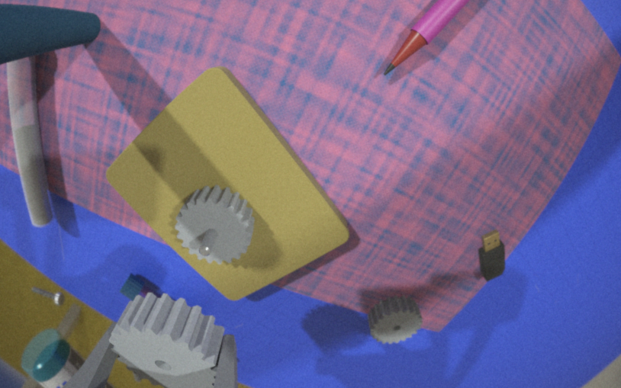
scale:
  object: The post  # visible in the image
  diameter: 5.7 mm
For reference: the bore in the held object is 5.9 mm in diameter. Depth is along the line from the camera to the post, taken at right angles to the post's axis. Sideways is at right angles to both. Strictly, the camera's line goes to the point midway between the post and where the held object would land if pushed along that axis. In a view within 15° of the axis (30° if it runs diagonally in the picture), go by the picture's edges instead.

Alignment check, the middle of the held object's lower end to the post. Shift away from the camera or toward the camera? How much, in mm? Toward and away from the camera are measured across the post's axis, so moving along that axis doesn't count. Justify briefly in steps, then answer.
Leading end at (175, 332), post at (204, 252)
Gap along the axis ≈ 44.7 mm
Pushed straight on, it lands at (204, 256)
Its miss has a component of 3.5 px away from the camera
Scale that way ≈ 1.62 px/mm
Offset = 3.5 / 1.62 = 2.2 mm
=> Toward, 2.2 mm
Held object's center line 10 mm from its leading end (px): (167, 354)
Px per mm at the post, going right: 2.2
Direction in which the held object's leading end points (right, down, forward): [0.04, -0.47, 0.88]
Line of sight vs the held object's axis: 57°
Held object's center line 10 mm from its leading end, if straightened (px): (168, 354)
